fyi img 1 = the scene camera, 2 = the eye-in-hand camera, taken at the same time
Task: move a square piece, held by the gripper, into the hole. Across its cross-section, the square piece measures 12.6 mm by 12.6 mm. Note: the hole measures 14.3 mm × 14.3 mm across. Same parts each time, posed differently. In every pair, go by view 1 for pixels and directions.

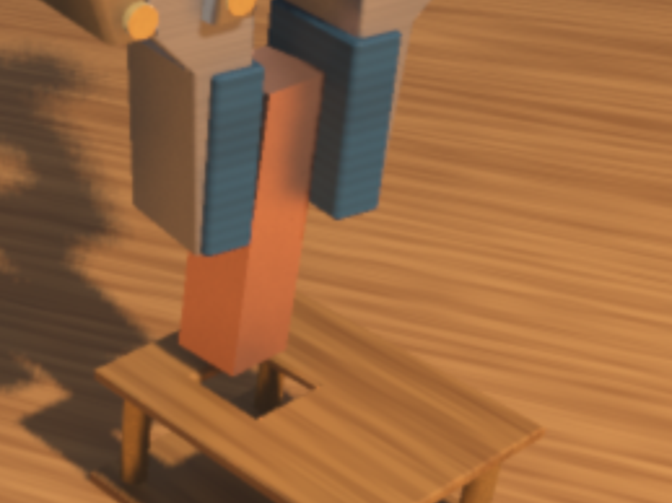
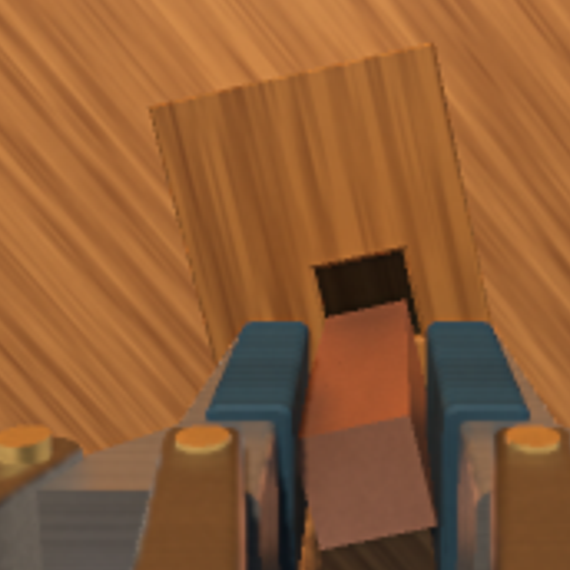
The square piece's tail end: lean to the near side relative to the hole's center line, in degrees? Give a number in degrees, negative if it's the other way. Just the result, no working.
-1.1
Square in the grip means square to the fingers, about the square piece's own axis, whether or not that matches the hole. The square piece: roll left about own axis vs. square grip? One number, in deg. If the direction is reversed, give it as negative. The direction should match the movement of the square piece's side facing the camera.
-13.5
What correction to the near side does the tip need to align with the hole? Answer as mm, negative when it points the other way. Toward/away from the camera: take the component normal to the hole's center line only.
4
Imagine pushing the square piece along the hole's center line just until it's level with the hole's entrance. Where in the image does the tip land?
[230, 363]

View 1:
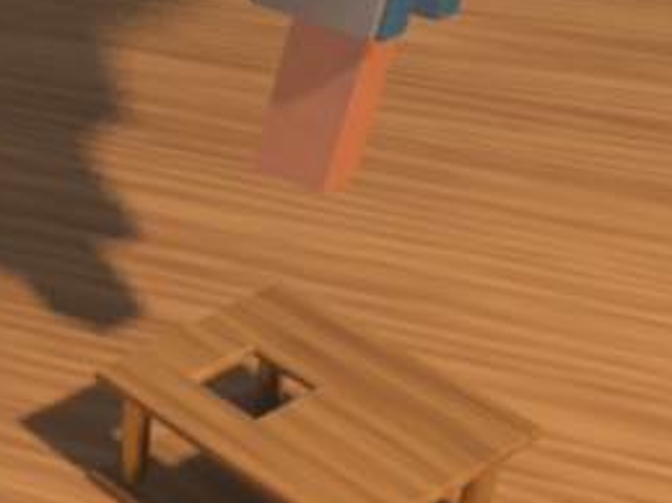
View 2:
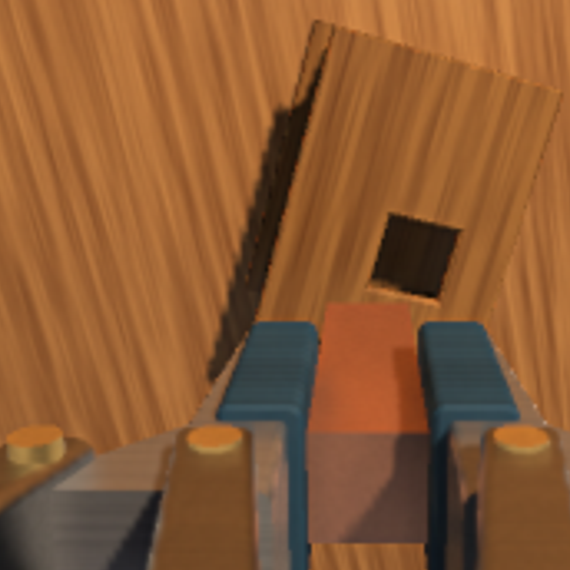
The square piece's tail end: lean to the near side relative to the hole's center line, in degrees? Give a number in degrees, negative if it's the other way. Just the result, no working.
-8.7
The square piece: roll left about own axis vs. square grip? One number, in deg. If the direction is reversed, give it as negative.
0.0
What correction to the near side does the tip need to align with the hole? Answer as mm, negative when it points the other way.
15
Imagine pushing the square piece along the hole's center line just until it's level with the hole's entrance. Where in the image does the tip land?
[281, 332]

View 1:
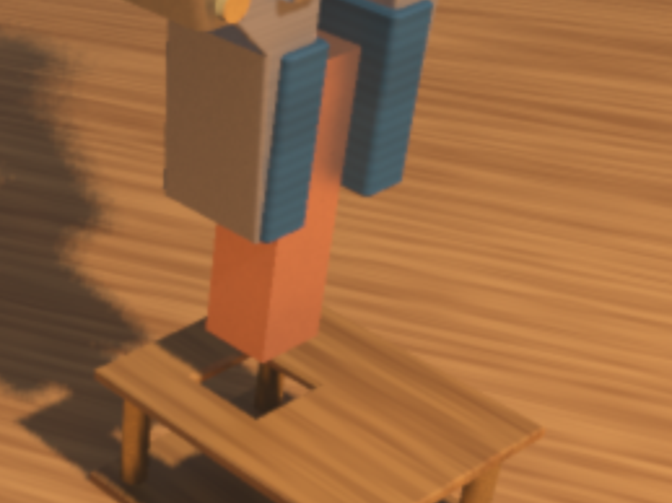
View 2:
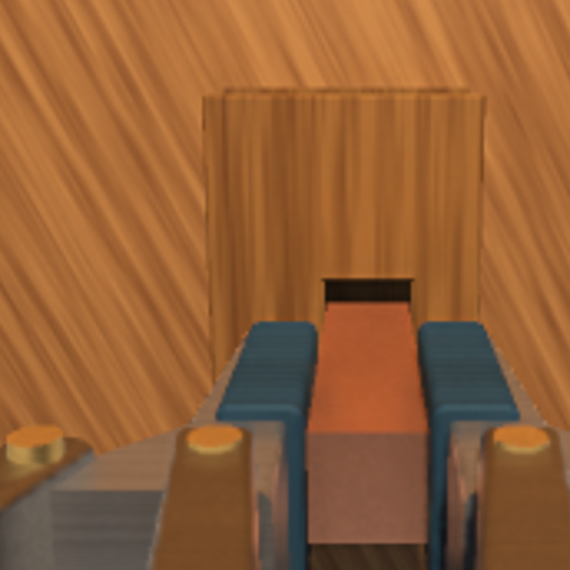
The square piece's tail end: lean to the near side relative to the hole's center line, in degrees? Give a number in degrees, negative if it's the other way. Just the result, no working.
0.0
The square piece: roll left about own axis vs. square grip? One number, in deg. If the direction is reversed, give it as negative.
0.0
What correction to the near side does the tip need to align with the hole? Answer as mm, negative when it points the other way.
0
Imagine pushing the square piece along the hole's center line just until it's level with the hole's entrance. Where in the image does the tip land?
[255, 380]

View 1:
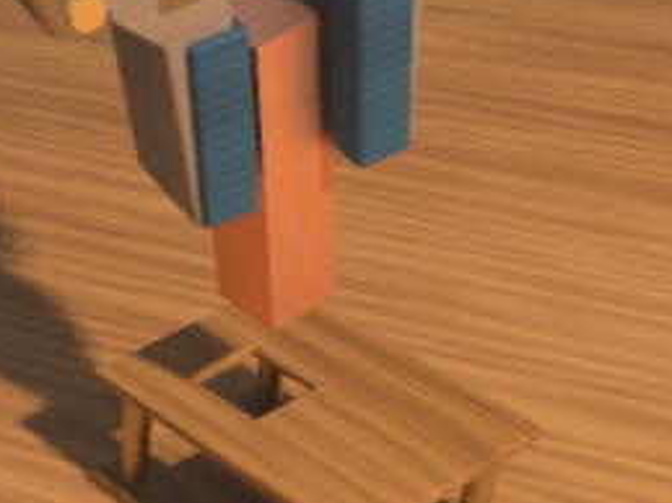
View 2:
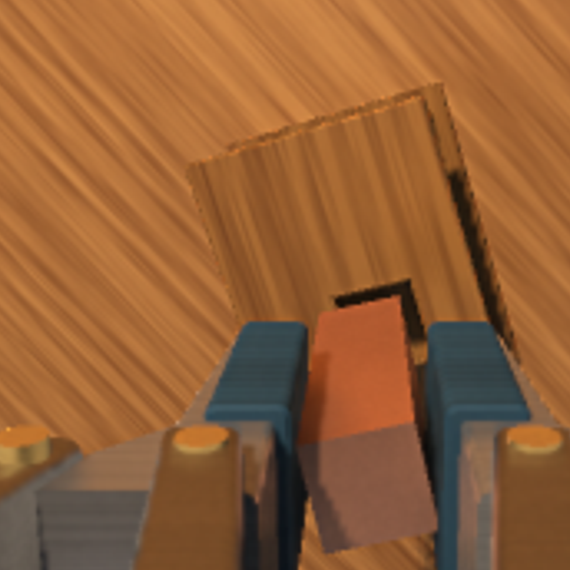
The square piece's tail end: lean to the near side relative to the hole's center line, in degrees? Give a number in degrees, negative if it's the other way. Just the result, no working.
9.1
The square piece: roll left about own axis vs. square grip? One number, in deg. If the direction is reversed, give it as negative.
-13.0
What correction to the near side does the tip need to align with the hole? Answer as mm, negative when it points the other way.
-6
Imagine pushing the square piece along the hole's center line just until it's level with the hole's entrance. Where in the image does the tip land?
[262, 400]
